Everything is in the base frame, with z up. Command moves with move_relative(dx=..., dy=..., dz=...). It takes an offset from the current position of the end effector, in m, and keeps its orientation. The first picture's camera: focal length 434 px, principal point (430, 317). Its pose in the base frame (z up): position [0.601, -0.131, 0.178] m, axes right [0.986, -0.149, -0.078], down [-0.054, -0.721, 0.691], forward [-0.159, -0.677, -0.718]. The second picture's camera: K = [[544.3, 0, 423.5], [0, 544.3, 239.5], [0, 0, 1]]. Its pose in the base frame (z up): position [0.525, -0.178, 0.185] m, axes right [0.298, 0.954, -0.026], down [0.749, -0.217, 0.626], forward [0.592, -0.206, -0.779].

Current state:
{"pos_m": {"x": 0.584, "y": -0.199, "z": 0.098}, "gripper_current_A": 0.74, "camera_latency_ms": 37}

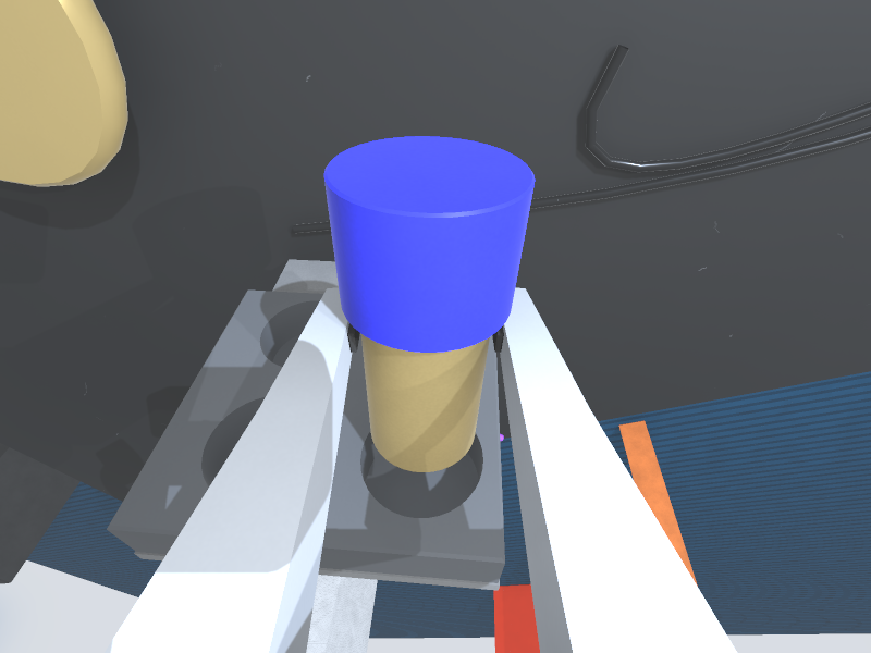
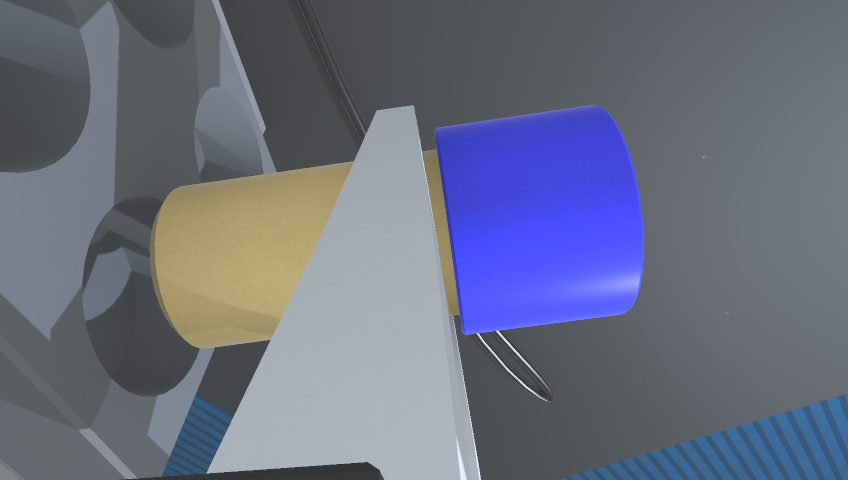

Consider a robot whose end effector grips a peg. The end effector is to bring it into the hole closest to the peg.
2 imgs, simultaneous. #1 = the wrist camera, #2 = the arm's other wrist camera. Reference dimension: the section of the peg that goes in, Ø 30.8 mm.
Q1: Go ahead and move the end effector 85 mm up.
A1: move_relative(dx=0.000, dy=0.000, dz=0.085)
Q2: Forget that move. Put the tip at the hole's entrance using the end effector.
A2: move_relative(dx=0.000, dy=-0.004, dz=0.006)
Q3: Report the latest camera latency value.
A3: 37 ms
